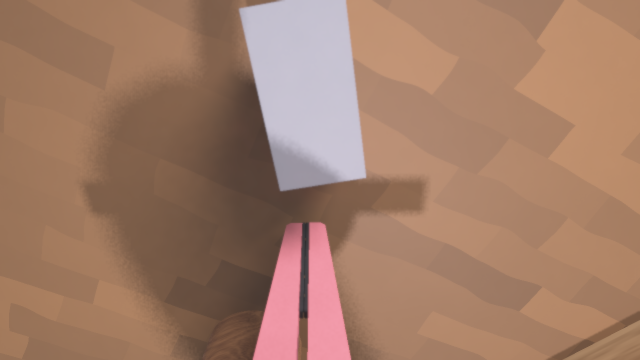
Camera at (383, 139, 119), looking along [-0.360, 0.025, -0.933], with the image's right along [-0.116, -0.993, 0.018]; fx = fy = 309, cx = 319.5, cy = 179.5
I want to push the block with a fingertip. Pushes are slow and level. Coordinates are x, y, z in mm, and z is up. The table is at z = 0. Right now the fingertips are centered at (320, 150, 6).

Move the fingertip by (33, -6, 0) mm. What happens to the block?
It slides along with almost no turn.
